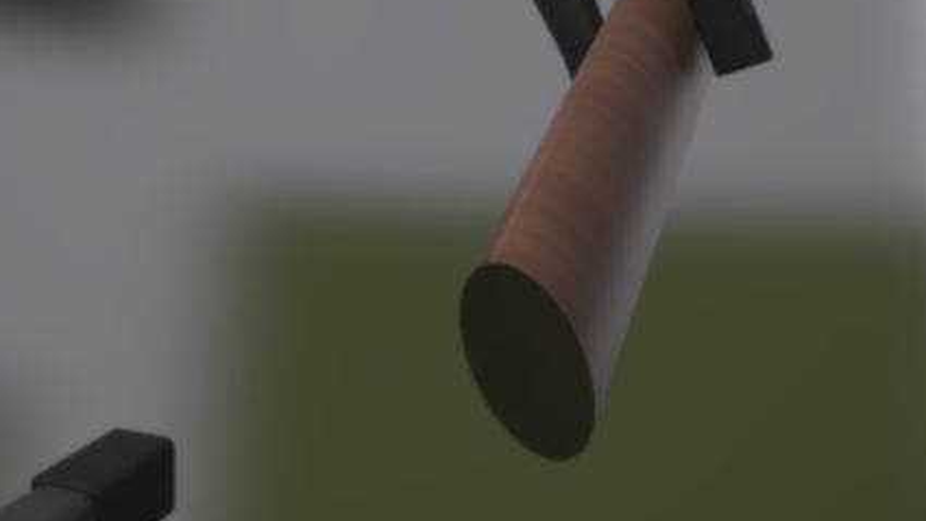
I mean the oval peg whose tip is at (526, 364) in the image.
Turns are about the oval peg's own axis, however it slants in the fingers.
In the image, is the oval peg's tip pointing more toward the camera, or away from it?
Toward
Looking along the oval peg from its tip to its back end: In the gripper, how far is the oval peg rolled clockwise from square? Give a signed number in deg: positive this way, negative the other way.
18
